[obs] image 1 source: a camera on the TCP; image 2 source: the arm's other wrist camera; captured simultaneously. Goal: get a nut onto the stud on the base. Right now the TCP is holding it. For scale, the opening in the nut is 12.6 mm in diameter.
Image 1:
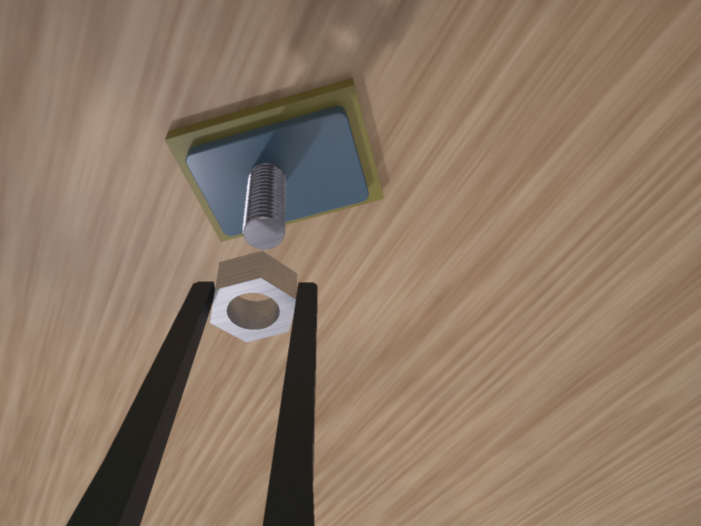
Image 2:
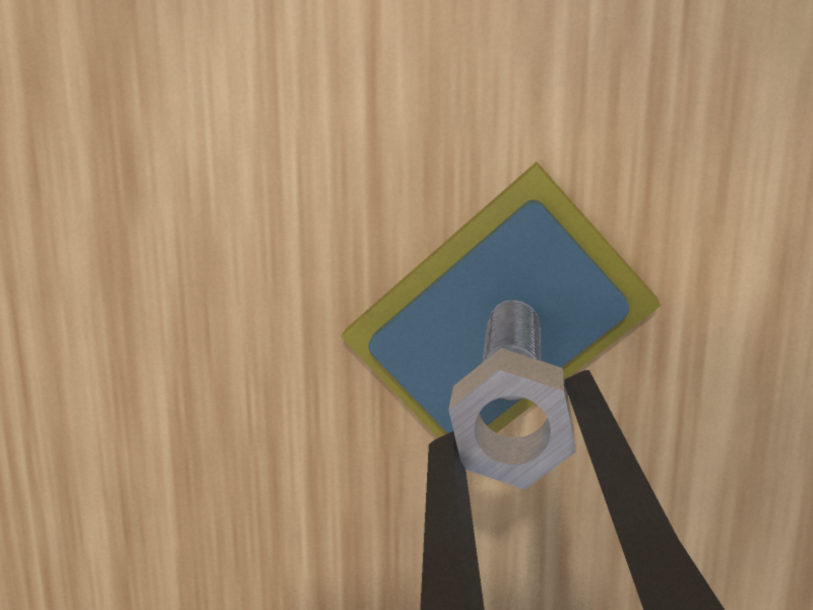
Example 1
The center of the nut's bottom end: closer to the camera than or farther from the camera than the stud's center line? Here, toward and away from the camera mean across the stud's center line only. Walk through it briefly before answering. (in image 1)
Image 1: leading end at [255, 283], stud at [263, 234]
Image 2: leading end at [513, 405], stud at [511, 373]
Let g be the gap along the axis, d the offset away from image 1's camera, and s the offset to the right in image 1
s ≈ -1.3 mm
In image 1 it looks 12.5 mm out along the axis: 0.61 g + 0.79 d + 0.01 s = 12.5
In image 2 it looks 5.5 mm out along the axis: 0.37 g - 0.87 d + 0.32 s = 5.5
Solving: g = 18.9 mm, d = 1.2 mm
Answer: farther
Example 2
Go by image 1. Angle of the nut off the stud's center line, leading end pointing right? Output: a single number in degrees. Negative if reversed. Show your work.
Leading end at [255, 283]
10 mm back along its center line: [253, 311]
If it were straight, that would be at [253, 311]
The difference has a component of 0.2 px right
At about 4.23 px/mm, that's 0.2 / 4.23 = 0.0 mm
Its tail end leans asin(0.0 / 10) = 0° that way
Answer: 0
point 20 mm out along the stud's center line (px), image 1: [260, 282]
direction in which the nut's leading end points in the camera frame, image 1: [-0.09, -0.64, 0.76]
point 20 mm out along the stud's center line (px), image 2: [508, 416]
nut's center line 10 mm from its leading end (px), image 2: [512, 430]
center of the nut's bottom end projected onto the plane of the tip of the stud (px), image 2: [515, 365]
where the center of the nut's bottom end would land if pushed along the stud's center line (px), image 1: [258, 237]
